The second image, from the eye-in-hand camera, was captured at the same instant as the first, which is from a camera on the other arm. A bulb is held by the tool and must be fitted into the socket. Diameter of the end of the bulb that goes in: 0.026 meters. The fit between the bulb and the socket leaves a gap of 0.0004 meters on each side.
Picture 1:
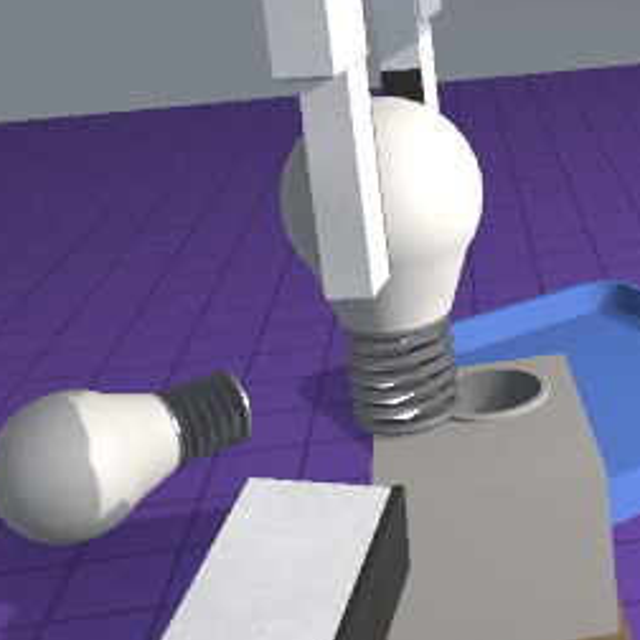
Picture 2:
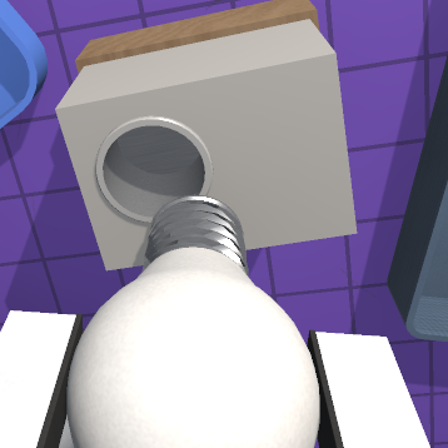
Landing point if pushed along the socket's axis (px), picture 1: (407, 413)
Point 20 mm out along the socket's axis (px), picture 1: (481, 315)
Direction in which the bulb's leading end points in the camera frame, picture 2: [0.08, -0.41, 0.91]

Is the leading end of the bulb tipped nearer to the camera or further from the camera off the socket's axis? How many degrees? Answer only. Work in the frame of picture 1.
0 degrees
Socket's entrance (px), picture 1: (488, 390)
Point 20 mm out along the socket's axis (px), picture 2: (146, 211)
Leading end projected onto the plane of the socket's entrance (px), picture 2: (196, 233)
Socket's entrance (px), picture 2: (153, 173)
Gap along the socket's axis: 0.2 mm
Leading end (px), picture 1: (407, 413)
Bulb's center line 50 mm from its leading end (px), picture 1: (385, 215)
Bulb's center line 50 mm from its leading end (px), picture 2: (192, 372)
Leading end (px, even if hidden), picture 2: (196, 234)

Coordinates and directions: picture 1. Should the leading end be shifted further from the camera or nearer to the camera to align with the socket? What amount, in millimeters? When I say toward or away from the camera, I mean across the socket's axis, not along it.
Further, 7.3 mm

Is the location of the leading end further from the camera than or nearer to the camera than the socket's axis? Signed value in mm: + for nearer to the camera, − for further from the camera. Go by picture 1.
7.3
